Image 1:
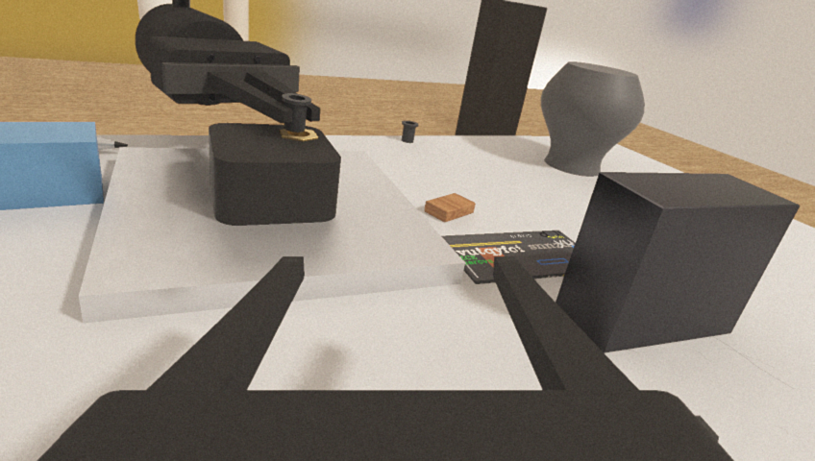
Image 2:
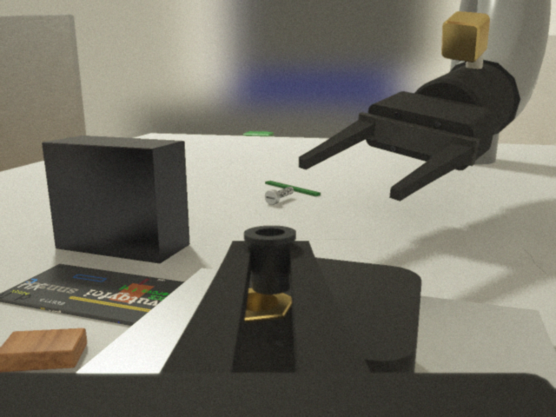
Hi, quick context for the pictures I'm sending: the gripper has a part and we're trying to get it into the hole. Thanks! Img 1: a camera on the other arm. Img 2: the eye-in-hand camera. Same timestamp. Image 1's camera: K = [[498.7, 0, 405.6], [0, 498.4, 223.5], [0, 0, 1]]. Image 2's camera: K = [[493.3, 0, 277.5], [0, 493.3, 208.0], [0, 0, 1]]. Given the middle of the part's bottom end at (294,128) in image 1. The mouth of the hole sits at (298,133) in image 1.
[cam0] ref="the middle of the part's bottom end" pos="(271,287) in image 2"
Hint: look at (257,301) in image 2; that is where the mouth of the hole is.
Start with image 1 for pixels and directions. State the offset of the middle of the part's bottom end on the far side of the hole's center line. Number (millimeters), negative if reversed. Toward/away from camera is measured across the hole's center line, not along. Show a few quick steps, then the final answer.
Image 1: tip at (294,128), hole at (298,133)
Image 2: tip at (271,287), hole at (257,301)
Let g be the gap along the axis, d the offset away from image 1's camera, and s the offset to the right in image 1
s ≈ -2.7 mm
In image 1 it looks 2.5 mm out along the axis: 0.96 g + 0.29 d = 2.5
In image 2 it looks 4.6 mm out along the axis: 0.9 g - 0.38 d + 0.23 s = 4.6
Solving: g = 3.9 mm, d = -4.4 mm
So: -4.4
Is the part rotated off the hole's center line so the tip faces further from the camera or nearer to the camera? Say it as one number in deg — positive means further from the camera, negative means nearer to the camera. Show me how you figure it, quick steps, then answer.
If it were straight, the part would be seen about 73° from end-on
It's seen about 72° from end-on
Its tail end leans 73 - 72 = 1° nearer to the camera, so its tip points further from the camera
So: 1
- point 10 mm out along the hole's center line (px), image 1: (299,117)
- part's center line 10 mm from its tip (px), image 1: (295,112)
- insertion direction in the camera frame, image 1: [-0.15, 0.89, 0.44]
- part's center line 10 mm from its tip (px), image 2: (270,259)
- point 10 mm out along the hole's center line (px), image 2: (257,273)
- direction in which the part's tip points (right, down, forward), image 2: [0.01, 0.97, 0.23]
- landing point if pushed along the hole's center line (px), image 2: (271,297)
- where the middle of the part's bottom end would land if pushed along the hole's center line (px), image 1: (294,134)
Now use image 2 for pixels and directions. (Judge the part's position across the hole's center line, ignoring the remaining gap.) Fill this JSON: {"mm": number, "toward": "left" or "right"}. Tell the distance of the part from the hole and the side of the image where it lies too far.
{"mm": 4.7, "toward": "right"}
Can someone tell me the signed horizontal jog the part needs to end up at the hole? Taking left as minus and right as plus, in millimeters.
-4.7 mm
